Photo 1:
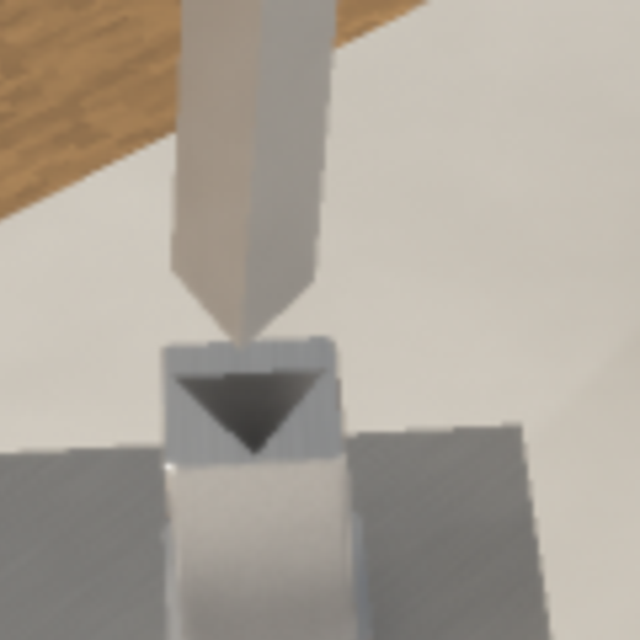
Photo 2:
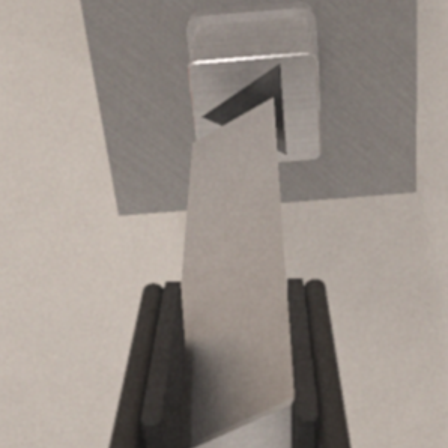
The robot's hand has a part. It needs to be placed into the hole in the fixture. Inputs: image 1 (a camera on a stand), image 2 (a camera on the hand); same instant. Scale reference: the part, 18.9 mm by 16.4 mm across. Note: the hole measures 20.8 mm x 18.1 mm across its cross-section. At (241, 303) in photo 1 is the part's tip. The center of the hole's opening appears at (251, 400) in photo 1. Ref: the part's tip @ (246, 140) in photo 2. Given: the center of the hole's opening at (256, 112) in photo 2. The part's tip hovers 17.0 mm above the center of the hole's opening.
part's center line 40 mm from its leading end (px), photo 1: (259, 29)
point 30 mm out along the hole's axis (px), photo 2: (257, 165)
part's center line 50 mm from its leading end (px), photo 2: (249, 290)
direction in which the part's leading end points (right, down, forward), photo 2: [-0.03, -0.61, 0.79]
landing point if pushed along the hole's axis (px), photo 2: (246, 112)
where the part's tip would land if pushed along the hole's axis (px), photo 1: (250, 410)
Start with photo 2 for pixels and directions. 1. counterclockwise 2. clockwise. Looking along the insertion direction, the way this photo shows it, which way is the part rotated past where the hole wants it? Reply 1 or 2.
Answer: 2
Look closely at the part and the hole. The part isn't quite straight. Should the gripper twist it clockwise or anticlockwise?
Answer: anticlockwise
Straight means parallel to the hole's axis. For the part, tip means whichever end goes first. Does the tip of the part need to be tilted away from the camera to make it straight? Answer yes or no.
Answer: yes
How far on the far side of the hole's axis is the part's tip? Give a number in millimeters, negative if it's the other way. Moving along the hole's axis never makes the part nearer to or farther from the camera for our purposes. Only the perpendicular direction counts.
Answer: 0.0
